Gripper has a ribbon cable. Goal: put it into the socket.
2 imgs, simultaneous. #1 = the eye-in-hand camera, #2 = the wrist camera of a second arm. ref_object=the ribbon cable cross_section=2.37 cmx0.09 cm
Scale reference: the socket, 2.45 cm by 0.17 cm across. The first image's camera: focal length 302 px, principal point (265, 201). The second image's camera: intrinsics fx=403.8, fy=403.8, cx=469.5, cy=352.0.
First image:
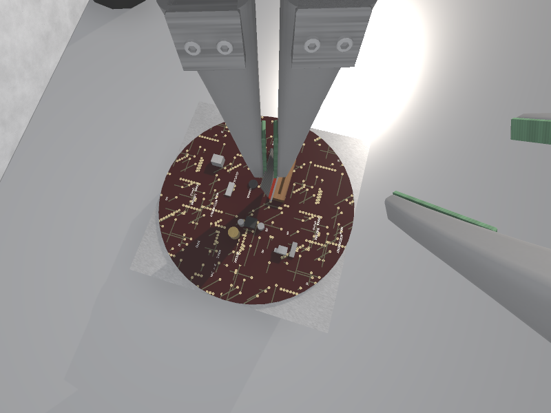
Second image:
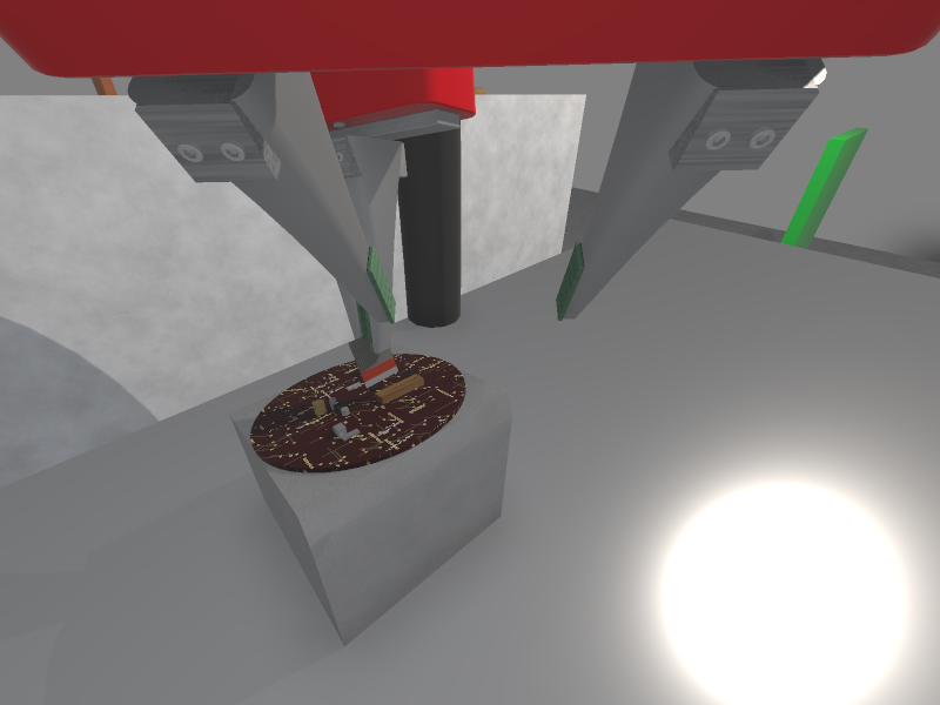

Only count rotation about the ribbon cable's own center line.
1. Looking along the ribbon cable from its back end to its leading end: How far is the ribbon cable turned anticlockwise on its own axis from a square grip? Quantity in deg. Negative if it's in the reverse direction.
-17

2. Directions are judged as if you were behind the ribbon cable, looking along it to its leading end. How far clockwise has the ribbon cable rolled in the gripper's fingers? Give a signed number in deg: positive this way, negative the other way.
+17
